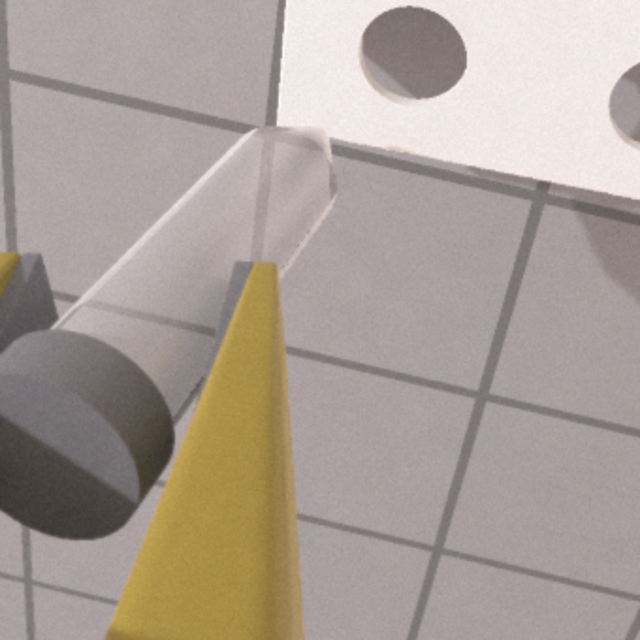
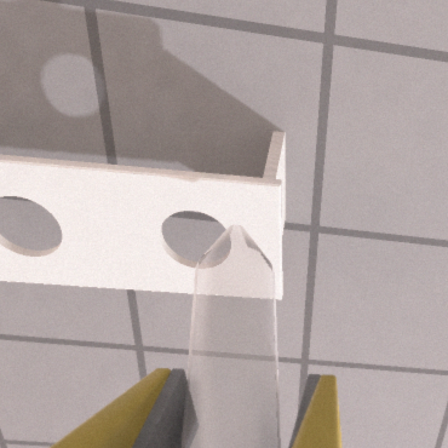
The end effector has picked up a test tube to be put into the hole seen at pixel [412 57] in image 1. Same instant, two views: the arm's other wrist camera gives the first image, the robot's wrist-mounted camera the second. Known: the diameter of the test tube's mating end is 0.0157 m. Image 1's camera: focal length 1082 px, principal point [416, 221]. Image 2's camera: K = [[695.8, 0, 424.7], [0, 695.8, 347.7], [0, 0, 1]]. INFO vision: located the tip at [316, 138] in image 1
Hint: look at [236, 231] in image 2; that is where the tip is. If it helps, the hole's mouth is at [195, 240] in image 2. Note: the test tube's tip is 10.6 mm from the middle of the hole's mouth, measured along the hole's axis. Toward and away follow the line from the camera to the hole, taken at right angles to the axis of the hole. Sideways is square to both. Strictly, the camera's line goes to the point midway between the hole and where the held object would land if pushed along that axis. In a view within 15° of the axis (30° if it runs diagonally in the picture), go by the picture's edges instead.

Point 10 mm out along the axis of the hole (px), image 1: [401, 87]
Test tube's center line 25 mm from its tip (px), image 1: [251, 214]
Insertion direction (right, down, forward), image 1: [0.15, -0.55, 0.82]
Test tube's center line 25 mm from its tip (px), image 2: [234, 312]
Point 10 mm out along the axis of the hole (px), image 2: [187, 265]
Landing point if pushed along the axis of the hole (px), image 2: [242, 205]
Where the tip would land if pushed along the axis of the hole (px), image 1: [331, 105]
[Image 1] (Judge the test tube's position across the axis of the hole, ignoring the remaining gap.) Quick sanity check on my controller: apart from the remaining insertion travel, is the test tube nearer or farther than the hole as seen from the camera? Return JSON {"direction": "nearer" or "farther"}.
{"direction": "farther"}
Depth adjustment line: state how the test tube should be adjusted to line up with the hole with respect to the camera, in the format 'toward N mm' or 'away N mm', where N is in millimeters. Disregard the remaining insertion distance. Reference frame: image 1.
toward 13.1 mm
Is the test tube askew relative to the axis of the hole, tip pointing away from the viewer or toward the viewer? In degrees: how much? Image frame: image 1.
Away, 2.5°
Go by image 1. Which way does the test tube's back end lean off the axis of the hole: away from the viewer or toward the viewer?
Toward
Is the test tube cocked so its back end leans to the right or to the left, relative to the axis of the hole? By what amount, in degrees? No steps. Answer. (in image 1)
Left, 7.7°
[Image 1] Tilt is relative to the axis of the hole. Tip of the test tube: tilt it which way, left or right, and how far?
7.7° to the left
